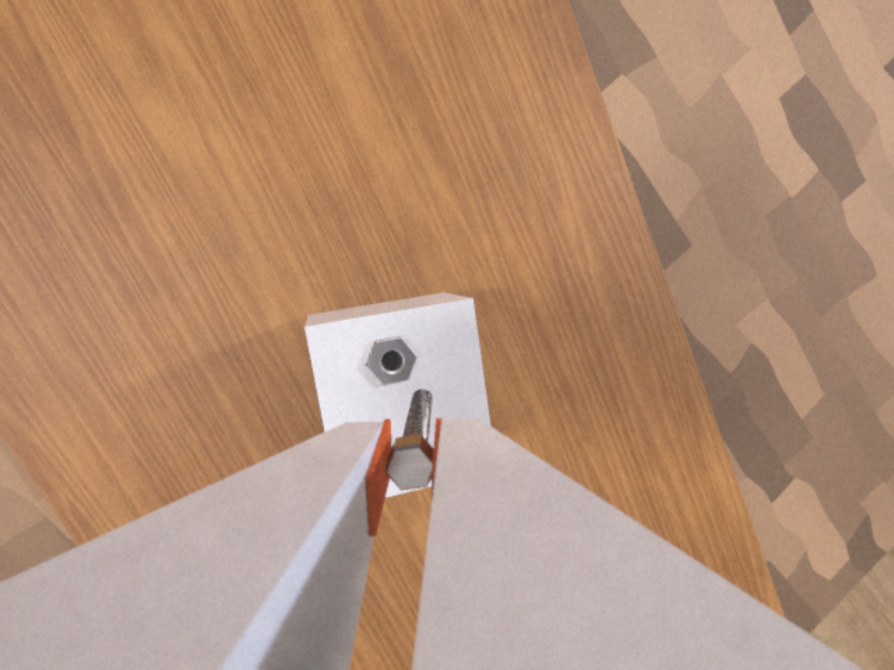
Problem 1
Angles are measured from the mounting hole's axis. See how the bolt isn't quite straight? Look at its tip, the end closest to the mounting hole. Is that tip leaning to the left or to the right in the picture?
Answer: Right
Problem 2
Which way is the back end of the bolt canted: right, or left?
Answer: It's canted left.
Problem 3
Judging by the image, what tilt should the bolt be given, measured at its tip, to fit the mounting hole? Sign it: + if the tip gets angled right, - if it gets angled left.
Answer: -14°
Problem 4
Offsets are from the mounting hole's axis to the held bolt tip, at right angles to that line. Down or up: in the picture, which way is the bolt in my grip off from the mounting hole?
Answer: down
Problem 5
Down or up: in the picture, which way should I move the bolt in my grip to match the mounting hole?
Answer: up
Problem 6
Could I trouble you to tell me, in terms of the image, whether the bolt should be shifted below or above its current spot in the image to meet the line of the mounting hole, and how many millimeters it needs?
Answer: Above, 3 mm
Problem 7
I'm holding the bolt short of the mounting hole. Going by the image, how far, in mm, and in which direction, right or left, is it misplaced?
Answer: 2 mm, right
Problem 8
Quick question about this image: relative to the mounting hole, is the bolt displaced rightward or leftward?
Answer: It's displaced rightward.
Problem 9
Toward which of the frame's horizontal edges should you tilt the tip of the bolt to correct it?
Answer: Toward the bottom edge
